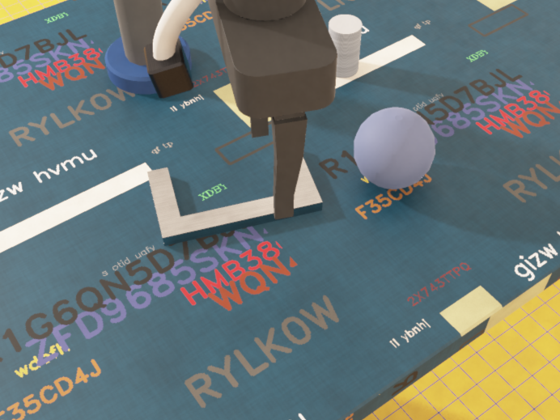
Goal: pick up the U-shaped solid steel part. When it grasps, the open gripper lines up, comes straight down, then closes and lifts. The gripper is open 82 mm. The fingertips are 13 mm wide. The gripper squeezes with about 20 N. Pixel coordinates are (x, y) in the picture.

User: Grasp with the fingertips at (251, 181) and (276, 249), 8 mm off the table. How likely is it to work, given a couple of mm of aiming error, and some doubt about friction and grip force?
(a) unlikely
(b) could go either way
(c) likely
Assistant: b
